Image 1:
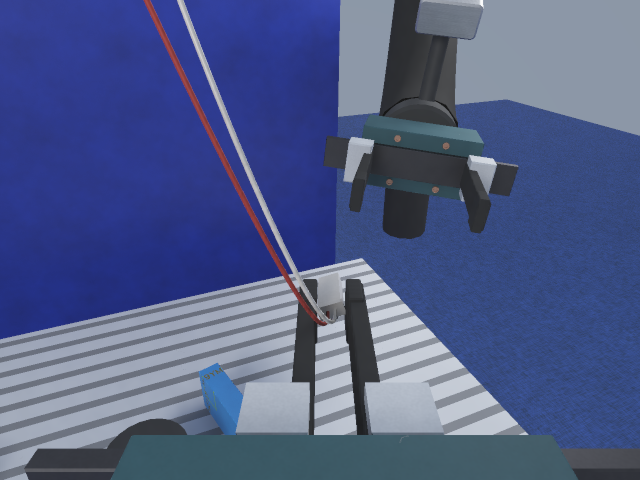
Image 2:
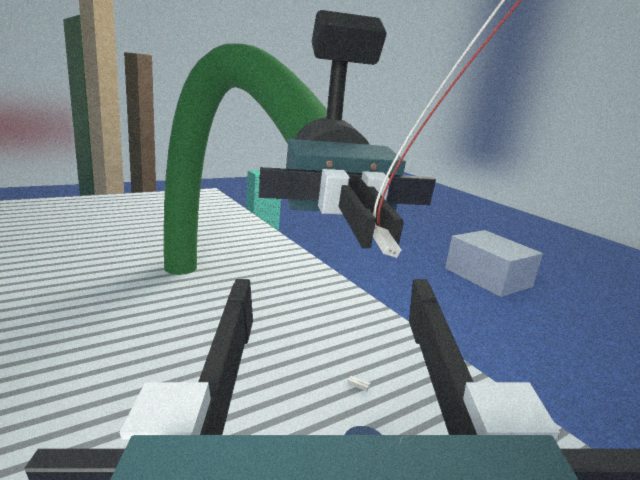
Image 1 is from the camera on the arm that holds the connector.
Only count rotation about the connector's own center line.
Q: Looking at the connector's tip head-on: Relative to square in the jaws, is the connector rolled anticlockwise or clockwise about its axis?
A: Clockwise

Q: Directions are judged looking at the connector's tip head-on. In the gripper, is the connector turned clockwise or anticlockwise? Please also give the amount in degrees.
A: Clockwise, 18.2 degrees

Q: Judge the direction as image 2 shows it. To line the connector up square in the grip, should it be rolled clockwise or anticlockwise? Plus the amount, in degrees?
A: Anticlockwise, 18.2 degrees

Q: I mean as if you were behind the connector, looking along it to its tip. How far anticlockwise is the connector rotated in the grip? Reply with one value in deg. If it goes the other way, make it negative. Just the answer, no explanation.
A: 18.2
